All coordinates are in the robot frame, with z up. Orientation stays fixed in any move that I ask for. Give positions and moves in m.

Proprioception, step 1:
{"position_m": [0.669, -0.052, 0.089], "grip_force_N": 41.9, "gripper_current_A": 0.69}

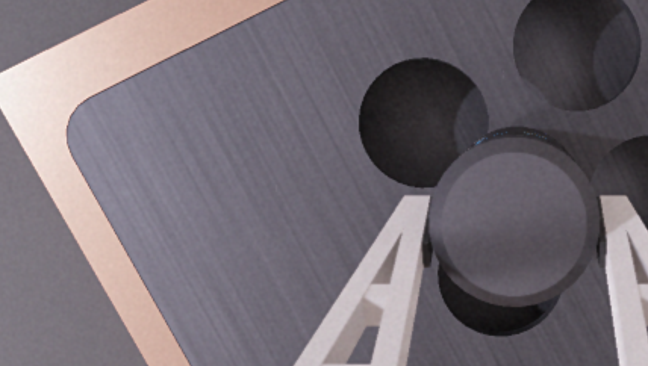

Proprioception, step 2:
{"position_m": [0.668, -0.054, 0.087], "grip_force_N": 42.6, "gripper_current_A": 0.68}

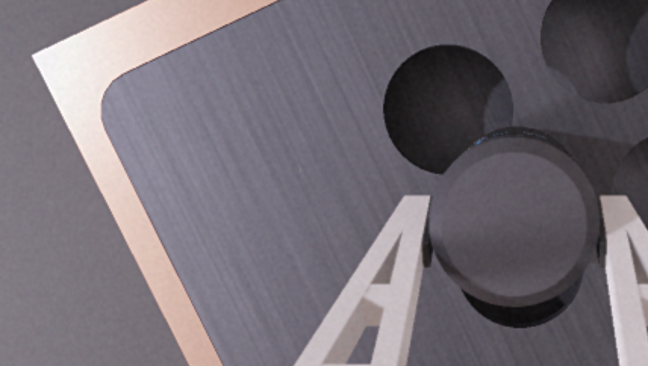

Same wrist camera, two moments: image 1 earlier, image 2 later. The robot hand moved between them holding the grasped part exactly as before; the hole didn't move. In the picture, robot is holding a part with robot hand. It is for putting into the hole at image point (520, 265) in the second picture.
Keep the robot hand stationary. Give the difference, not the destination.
[0.000, 0.000, 0.000]
